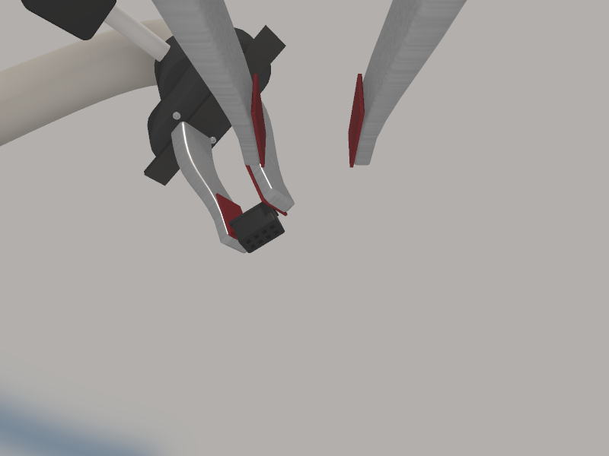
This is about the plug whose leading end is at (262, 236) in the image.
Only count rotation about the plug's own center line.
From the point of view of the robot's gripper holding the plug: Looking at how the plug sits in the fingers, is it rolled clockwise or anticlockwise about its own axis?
Anticlockwise

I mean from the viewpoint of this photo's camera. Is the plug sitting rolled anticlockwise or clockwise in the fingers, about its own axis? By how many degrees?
19 deg clockwise

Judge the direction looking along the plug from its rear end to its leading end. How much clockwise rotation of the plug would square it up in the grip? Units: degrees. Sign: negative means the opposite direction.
+19
